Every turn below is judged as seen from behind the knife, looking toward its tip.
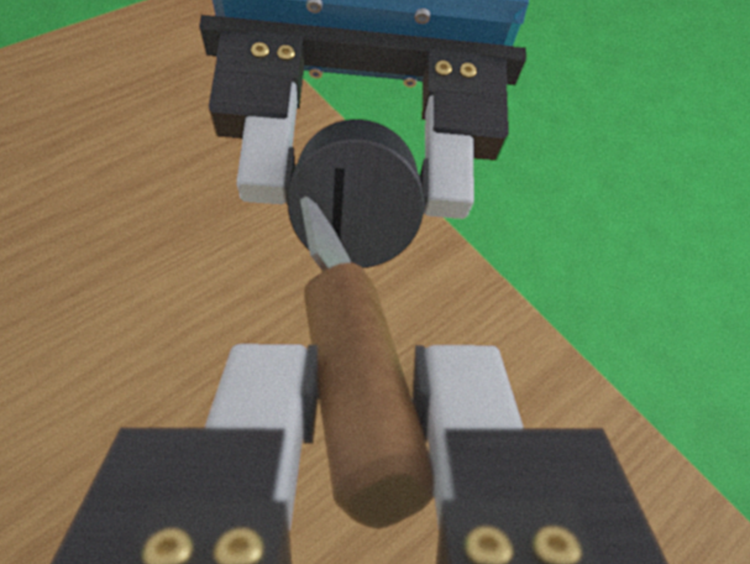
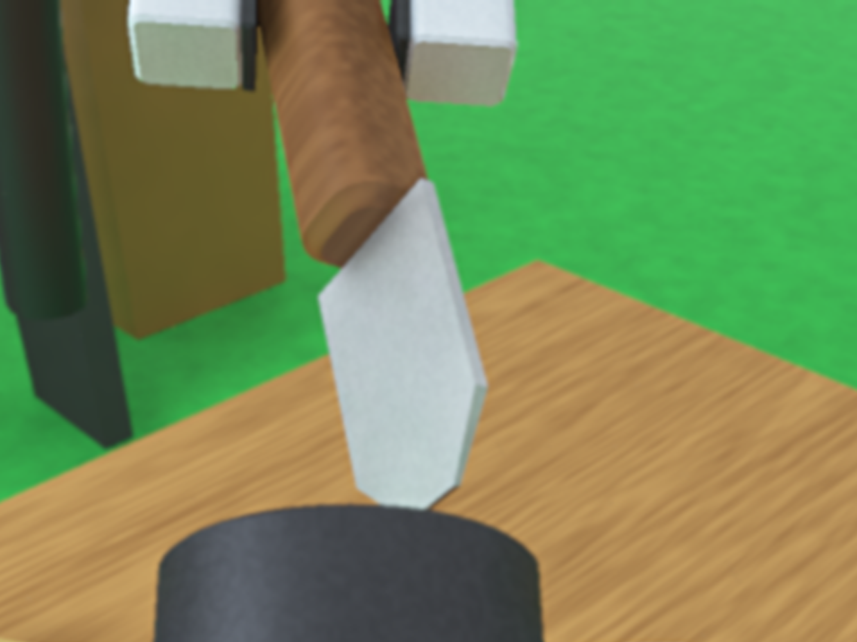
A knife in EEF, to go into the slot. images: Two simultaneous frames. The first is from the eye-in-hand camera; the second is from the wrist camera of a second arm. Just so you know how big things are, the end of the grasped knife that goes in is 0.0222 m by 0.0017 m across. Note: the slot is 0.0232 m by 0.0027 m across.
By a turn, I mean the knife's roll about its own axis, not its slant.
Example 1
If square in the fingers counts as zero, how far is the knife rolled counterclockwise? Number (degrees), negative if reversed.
+29
